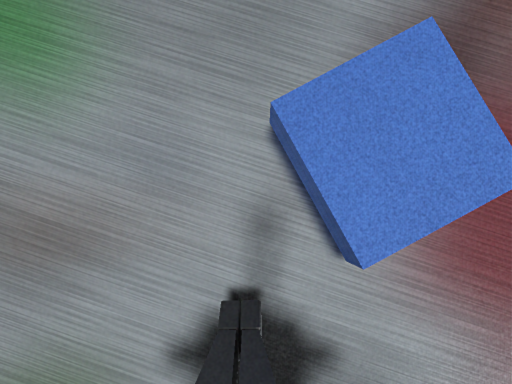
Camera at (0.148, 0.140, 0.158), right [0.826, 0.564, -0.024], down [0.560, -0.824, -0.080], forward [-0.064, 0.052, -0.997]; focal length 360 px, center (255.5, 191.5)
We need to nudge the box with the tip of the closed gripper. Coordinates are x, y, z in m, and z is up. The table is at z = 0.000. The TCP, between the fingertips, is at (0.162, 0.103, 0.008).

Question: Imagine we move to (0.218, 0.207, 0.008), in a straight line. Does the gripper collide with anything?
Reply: Yes

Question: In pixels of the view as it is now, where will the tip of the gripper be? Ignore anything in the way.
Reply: (494, 183)

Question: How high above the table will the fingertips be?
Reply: 0.008 m

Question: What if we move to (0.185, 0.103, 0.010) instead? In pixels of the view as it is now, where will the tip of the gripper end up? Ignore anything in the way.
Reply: (288, 351)

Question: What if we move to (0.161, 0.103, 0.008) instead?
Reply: (238, 314)
